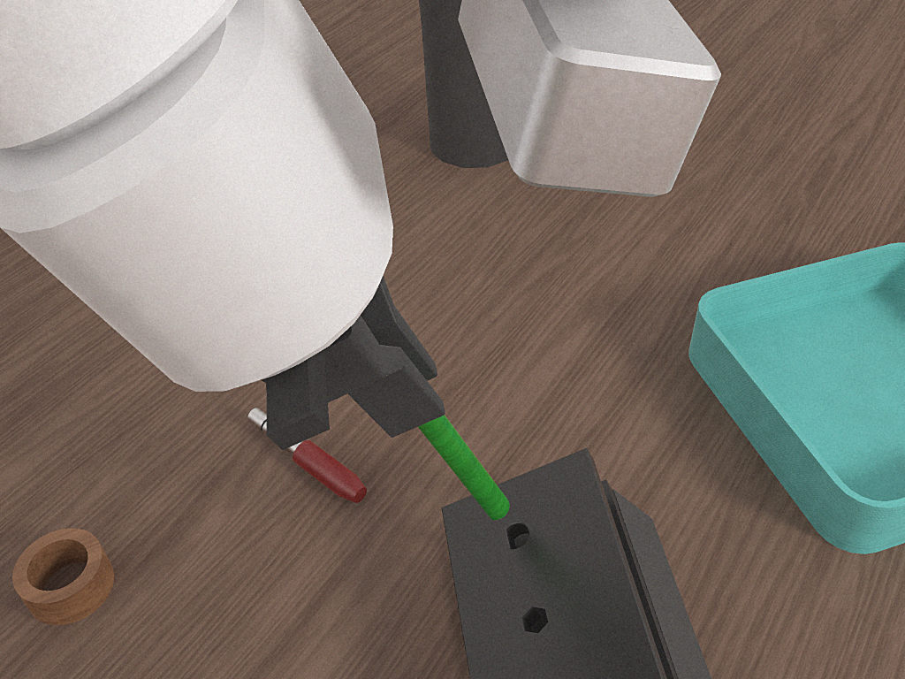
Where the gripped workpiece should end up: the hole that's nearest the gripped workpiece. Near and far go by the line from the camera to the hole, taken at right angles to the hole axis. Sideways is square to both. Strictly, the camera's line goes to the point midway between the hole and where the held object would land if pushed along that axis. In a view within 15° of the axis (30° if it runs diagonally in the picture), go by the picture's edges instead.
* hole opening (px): (515, 535)
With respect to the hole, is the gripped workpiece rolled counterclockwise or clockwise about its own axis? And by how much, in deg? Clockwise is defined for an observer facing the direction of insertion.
0°
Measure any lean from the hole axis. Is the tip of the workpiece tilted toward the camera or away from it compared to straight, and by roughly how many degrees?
Away from the camera, 2°
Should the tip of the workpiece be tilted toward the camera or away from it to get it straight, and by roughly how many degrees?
Toward the camera, 2°
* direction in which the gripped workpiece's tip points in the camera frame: [0.40, 0.60, 0.69]
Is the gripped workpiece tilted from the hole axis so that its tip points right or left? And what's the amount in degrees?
1° left
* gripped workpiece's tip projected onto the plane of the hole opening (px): (511, 526)
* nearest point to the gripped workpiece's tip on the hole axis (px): (500, 517)
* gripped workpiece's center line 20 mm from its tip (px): (471, 475)
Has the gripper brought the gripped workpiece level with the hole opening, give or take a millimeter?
no
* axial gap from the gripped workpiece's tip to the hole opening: 11.4 mm
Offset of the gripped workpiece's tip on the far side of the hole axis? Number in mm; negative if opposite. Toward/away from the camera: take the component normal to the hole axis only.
3.6
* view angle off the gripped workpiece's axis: 36°
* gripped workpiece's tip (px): (497, 508)
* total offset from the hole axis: 3.7 mm
